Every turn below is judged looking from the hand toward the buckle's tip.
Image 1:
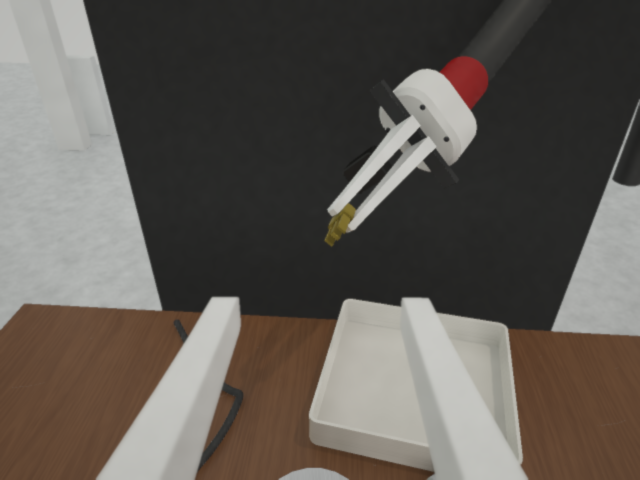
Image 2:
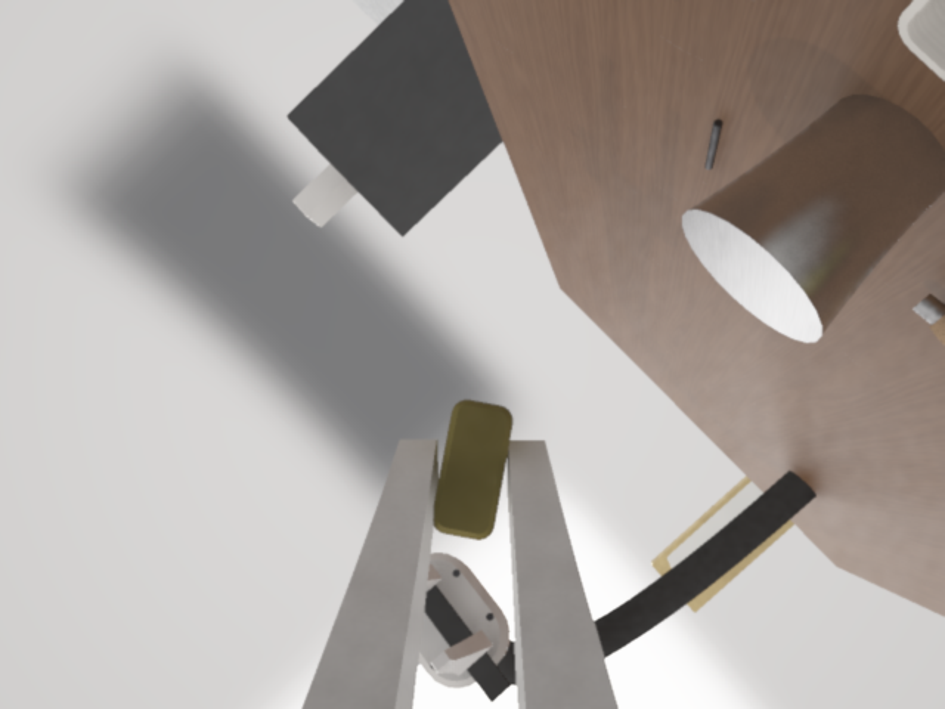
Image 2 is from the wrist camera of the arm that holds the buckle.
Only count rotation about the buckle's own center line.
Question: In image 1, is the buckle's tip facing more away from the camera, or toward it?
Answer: toward
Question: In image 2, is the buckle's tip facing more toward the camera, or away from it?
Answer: away
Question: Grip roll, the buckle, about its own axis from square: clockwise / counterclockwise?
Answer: clockwise
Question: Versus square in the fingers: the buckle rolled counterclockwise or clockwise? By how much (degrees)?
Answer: 10.3° clockwise
